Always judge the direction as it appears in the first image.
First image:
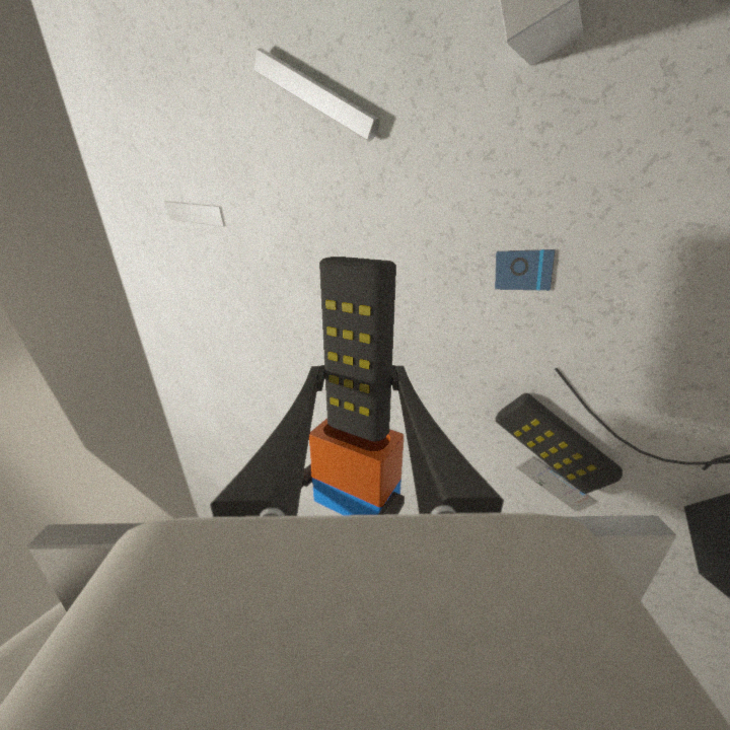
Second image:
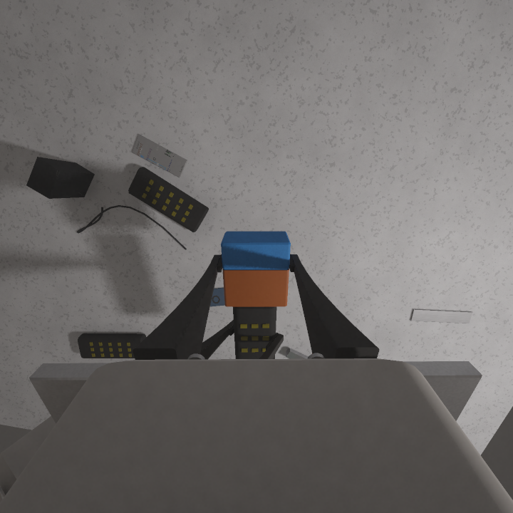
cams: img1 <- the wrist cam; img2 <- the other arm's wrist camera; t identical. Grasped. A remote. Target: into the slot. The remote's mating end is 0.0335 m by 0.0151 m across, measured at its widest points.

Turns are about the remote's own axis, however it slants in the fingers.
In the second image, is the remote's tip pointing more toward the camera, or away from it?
Toward
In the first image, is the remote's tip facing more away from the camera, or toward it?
Away
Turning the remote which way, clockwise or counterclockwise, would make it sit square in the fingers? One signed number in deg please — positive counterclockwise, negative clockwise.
31
